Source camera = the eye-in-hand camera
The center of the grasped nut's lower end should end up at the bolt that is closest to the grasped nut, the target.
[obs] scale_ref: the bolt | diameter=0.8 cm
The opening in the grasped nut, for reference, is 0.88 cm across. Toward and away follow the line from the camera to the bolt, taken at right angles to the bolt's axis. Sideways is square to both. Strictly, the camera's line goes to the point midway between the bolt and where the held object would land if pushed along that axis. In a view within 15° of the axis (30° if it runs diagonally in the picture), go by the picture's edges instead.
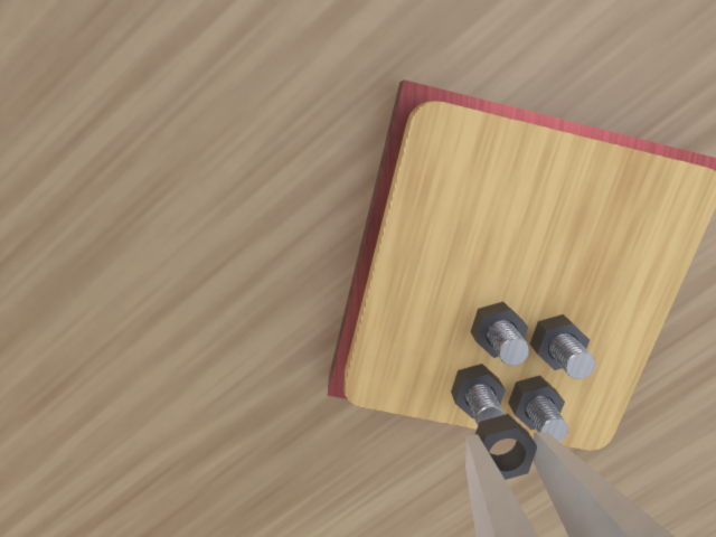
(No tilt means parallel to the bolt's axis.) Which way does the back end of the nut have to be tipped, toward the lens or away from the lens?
Away from the lens
